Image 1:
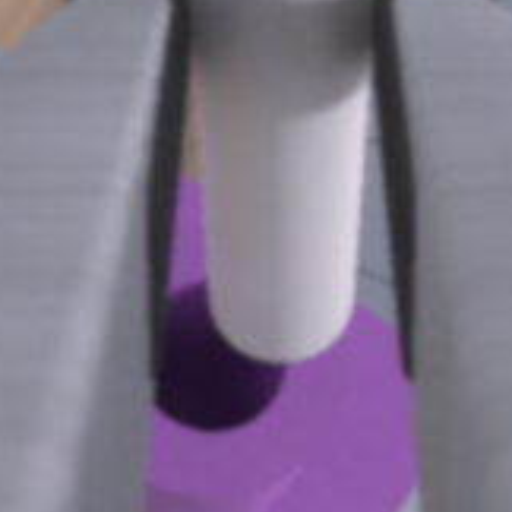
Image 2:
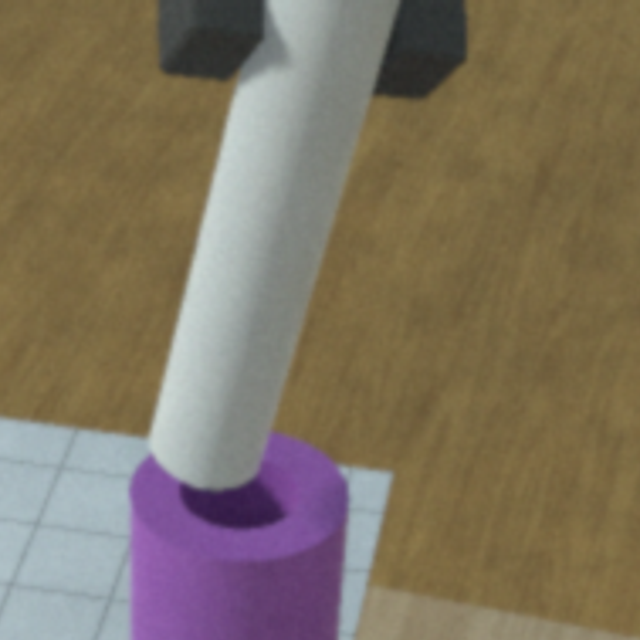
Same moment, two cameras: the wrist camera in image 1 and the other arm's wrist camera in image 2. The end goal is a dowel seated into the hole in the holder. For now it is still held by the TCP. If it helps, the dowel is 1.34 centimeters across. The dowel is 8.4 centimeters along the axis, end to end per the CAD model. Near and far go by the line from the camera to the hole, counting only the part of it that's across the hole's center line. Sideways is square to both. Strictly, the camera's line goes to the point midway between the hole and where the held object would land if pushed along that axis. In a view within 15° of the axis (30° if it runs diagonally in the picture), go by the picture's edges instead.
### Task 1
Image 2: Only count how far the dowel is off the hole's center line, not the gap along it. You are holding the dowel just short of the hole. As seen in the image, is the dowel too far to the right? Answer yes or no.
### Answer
No

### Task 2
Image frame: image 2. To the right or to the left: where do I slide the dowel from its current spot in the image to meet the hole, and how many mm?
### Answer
To the right, 4.6 mm

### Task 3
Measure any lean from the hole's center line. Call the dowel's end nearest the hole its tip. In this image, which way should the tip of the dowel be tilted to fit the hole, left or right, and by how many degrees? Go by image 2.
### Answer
Right, 11 degrees

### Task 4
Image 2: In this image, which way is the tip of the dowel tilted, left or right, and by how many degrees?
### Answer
Left, 11 degrees

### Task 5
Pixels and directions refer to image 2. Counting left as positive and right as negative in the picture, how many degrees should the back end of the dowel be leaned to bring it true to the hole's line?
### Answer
11°

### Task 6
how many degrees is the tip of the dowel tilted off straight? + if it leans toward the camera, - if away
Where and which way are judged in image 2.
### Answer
-5°

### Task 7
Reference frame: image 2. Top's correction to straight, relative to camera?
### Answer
5° away from the camera.

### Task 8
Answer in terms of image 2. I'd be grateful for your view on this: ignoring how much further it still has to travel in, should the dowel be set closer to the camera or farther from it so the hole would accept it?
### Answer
farther
